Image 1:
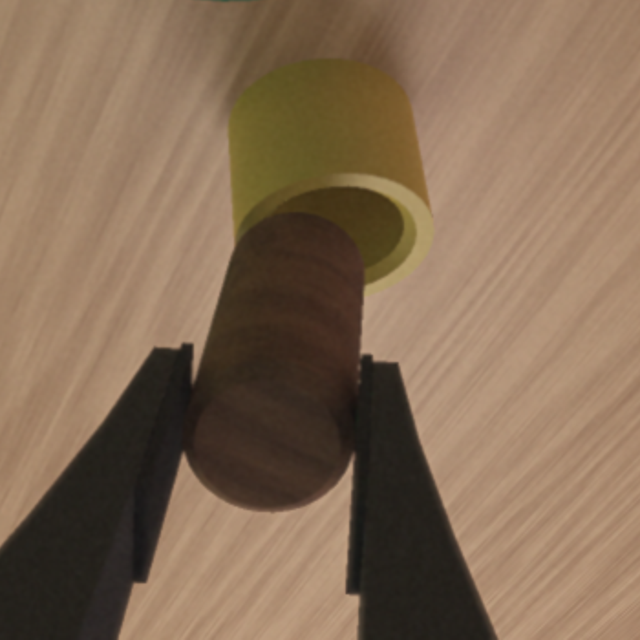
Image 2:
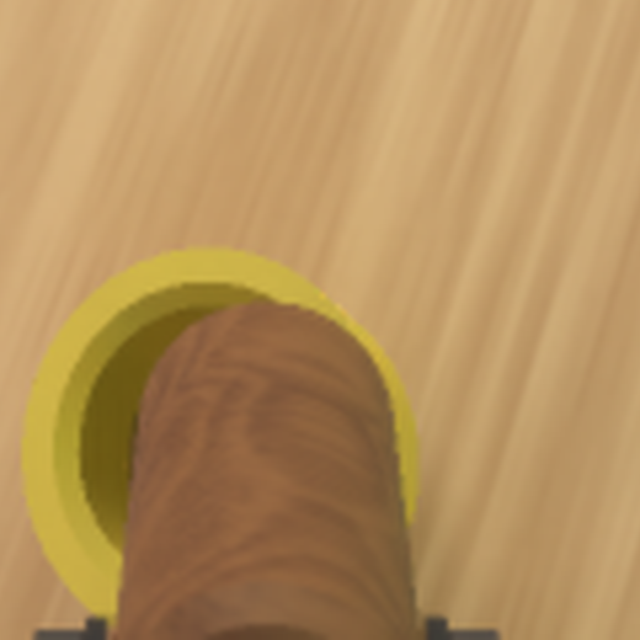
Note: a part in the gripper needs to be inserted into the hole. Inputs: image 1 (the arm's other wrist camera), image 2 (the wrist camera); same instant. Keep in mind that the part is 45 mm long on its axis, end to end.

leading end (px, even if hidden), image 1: [297, 271]
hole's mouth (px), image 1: [335, 241]
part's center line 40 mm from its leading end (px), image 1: [271, 420]
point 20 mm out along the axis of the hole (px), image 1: [349, 359]
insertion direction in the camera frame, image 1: [-0.15, -0.70, 0.70]
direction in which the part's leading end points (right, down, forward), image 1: [-0.02, -0.29, 0.96]
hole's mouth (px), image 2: [202, 443]
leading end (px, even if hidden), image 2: [266, 420]
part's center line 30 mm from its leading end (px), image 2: [266, 625]
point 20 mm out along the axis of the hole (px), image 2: [148, 422]
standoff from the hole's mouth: 3.9 mm
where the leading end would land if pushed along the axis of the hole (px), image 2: [275, 424]
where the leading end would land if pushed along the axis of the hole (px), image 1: [295, 249]

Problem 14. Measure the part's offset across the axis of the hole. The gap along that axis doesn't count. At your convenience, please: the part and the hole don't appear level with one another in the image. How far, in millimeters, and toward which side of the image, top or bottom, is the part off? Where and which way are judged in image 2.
Toward the top, 1.2 mm

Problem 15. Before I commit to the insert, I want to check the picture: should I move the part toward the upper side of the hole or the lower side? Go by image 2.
Move it toward the lower side in the picture.

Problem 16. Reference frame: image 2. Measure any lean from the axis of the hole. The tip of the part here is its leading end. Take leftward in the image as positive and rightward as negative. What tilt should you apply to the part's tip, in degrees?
-8°

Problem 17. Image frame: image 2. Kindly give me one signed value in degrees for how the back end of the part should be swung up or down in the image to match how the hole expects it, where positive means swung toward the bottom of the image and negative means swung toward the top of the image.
-27°

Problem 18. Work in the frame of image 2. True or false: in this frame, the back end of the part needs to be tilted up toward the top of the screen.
True

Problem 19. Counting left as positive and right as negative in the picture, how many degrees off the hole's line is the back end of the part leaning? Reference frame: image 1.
6°
